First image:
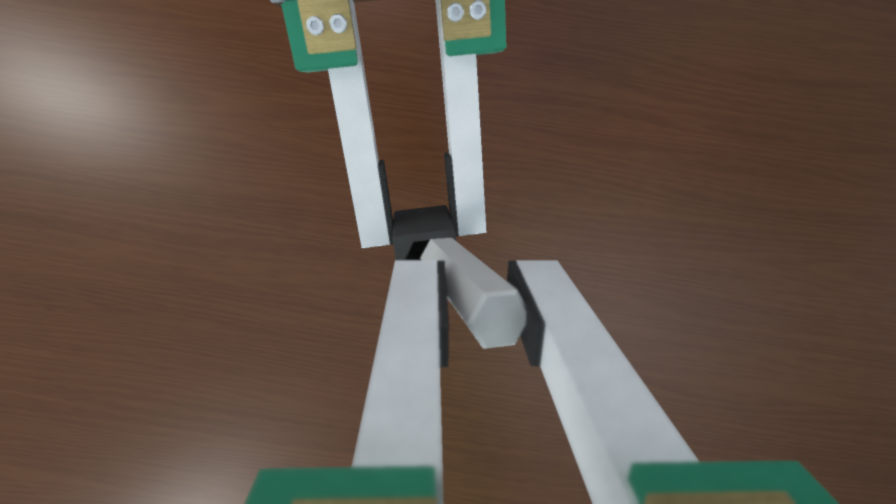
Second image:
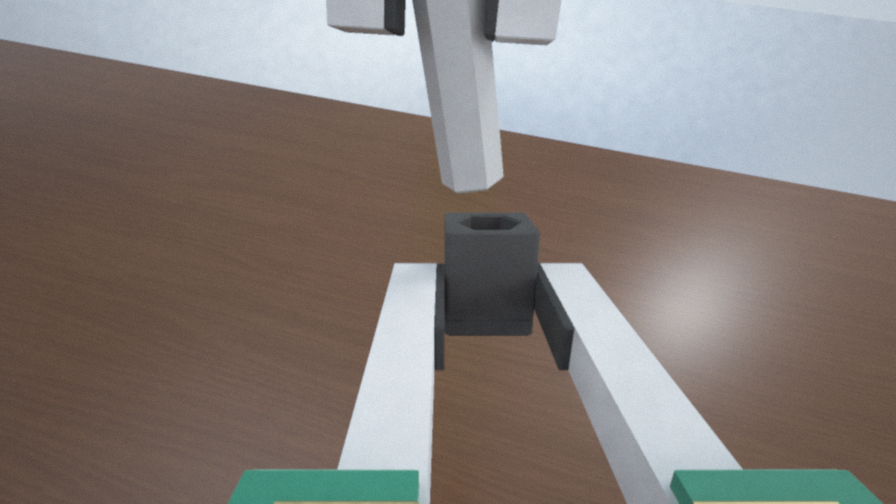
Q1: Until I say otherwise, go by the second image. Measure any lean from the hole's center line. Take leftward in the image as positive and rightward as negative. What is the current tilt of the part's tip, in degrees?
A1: -7.8°
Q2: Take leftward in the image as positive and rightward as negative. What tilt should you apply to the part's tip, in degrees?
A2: 7.8°
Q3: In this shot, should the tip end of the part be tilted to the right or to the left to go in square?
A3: It should be tilted to the left.
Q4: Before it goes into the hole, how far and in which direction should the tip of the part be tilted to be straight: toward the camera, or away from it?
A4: 11.3° toward the camera
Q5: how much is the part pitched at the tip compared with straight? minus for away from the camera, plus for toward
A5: -11.3°
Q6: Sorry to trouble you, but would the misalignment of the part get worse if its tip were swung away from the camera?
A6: Yes
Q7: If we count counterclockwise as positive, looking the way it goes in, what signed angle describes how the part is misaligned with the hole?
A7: -6.6°
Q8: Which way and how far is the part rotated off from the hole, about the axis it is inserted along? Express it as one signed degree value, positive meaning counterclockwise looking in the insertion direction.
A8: -6.6°
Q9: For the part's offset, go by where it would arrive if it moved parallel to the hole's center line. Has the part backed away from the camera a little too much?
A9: No
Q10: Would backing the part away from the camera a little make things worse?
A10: No
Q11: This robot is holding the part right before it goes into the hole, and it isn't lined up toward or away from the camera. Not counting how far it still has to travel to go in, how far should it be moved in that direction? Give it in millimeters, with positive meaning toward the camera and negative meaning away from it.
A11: -7 mm
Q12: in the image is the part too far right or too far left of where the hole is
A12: too far left
